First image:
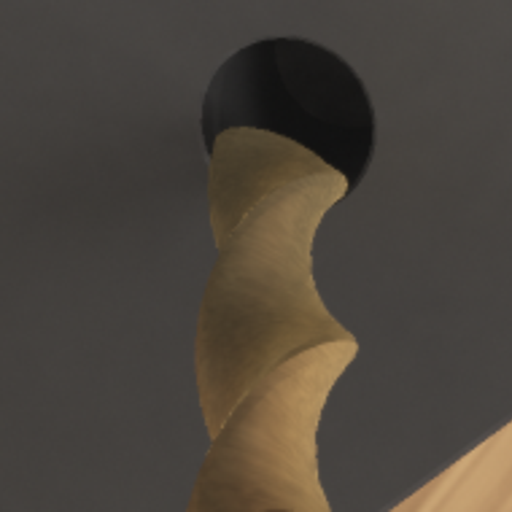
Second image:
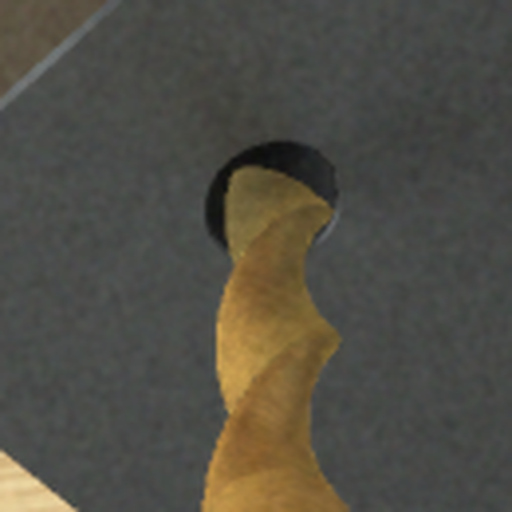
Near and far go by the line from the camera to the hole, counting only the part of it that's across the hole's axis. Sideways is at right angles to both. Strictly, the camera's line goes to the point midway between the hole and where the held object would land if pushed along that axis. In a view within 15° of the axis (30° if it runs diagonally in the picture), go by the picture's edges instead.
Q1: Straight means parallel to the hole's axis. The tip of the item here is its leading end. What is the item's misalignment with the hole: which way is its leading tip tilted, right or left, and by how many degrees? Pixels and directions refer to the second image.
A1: Right, 9 degrees
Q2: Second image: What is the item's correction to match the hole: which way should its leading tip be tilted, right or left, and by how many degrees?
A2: Left, 9 degrees
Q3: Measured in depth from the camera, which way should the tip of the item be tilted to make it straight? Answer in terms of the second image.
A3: Toward the camera
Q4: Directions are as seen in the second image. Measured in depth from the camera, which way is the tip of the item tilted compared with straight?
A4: Away from the camera
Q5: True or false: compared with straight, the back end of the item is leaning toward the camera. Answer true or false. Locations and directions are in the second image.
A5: true
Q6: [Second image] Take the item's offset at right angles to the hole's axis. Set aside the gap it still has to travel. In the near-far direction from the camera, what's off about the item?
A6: It's too near the camera.
